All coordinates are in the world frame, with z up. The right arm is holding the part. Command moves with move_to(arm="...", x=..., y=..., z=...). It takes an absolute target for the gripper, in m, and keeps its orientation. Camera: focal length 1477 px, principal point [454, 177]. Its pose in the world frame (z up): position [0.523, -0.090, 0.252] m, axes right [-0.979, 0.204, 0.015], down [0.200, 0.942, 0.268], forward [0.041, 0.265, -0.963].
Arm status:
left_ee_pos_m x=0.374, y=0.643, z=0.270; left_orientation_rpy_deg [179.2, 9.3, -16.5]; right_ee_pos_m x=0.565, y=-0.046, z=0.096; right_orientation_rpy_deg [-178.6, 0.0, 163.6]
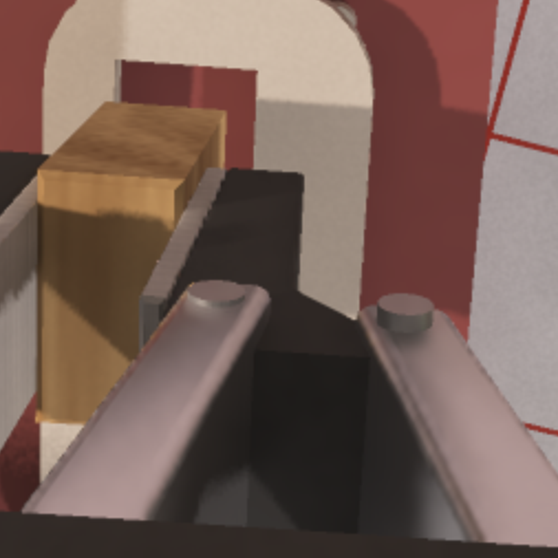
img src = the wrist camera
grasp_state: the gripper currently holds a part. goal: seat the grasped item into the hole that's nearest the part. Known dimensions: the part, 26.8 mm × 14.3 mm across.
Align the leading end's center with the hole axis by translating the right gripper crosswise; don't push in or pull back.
move_to(arm="right", x=0.565, y=-0.046, z=0.096)
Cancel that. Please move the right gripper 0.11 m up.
move_to(arm="right", x=0.565, y=-0.046, z=0.206)
